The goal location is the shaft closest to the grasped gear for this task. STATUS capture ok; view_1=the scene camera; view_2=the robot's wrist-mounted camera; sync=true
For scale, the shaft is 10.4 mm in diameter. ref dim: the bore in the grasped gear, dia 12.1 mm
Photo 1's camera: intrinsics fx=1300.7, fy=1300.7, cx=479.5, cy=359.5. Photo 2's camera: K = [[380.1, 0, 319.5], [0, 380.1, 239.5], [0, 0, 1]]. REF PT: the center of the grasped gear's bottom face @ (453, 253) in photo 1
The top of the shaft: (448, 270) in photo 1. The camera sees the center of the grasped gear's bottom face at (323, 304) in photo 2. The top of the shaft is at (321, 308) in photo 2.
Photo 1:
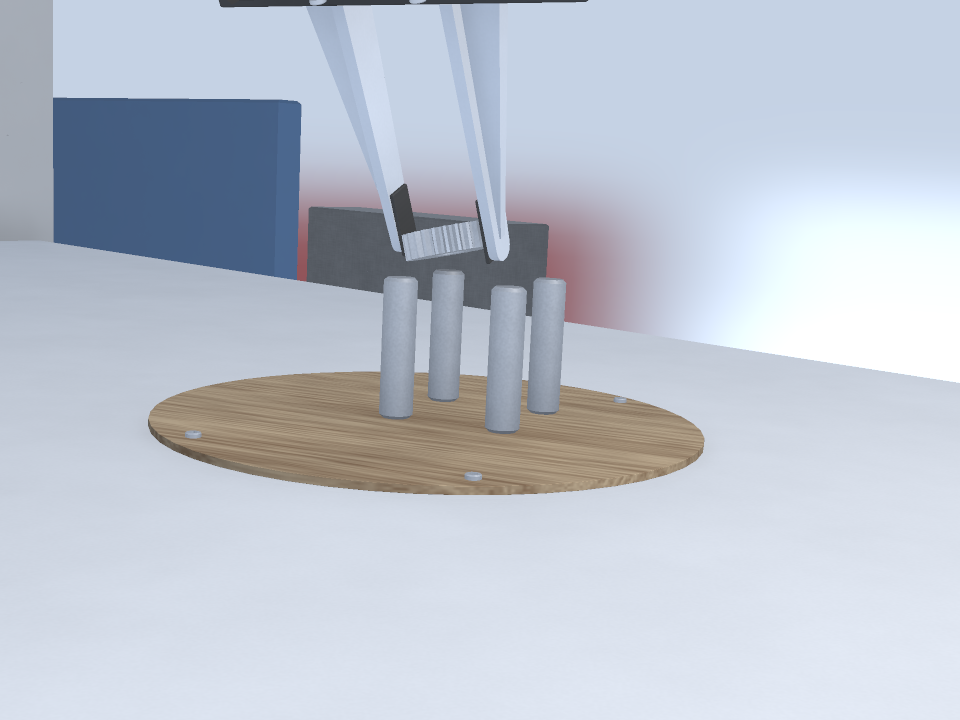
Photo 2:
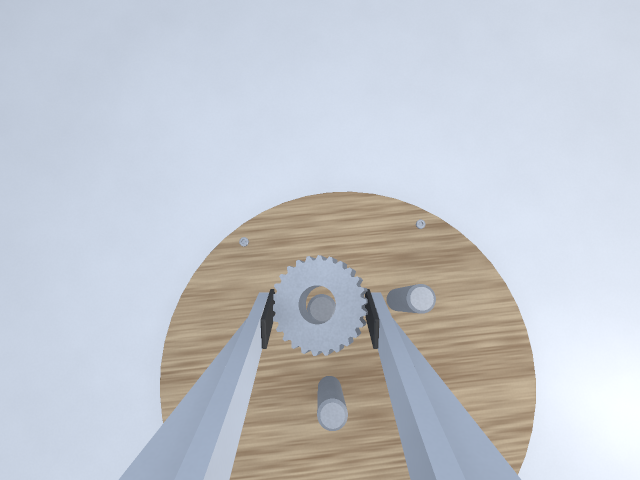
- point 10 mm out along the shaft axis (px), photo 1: (450, 239)
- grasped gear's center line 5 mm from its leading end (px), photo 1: (450, 238)
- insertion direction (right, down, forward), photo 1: [-0.05, 0.99, 0.15]
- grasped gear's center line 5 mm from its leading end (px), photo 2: (319, 304)
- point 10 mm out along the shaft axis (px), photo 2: (322, 309)
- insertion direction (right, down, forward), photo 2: [0.00, 0.16, 0.99]
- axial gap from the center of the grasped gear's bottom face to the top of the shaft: 6 mm
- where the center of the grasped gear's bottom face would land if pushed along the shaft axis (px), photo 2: (323, 304)
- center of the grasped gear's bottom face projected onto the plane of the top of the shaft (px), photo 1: (452, 270)
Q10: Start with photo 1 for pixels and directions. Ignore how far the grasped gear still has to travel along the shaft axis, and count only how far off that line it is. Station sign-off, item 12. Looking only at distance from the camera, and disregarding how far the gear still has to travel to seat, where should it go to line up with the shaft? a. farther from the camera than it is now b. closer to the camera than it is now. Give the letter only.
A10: b
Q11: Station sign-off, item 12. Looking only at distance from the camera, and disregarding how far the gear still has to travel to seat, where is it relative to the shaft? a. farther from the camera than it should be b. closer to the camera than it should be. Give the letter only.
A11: a
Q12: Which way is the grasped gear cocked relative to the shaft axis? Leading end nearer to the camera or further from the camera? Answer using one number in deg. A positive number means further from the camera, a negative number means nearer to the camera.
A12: -6
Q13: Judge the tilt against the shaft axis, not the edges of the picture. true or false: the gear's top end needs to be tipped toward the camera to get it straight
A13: true
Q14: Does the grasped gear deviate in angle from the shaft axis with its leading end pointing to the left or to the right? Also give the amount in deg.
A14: 12 degrees right
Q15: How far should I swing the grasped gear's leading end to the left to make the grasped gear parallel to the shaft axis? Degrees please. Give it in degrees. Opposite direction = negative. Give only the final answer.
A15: 12
